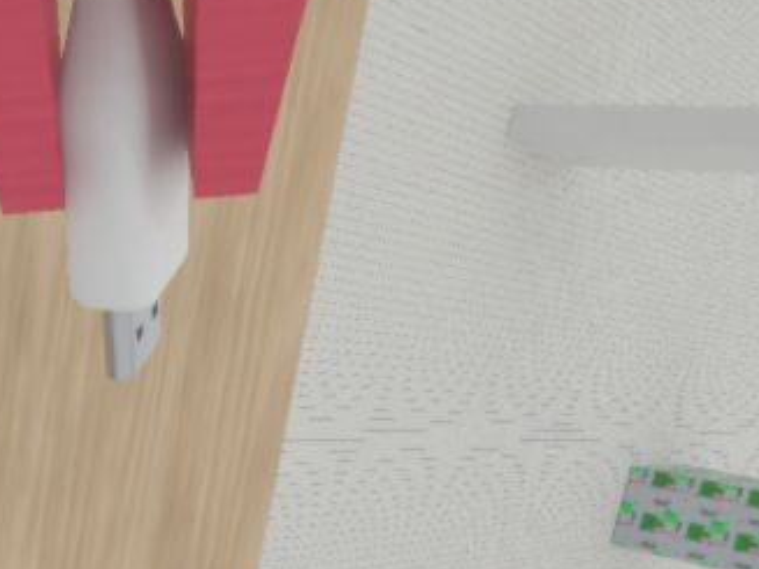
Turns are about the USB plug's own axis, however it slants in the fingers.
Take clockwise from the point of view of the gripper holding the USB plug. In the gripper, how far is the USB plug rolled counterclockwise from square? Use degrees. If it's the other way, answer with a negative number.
-21
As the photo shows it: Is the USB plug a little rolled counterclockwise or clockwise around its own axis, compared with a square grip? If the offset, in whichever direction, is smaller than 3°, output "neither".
clockwise
